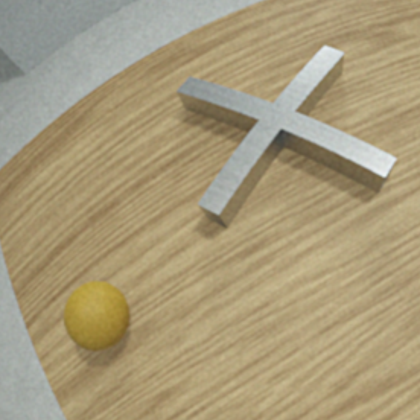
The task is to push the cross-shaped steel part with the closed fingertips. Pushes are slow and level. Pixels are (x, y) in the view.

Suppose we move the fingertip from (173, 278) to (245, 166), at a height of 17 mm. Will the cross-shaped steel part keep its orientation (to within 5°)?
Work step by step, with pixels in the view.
In the view, it goes mostly up.
The center of mass is at (278, 125). Projected to the push's height, it's at (277, 120).
The push's line passes through the center of mass.
Pushing up, through the center of mass, slides it with almost no turn.
Answer: Yes.
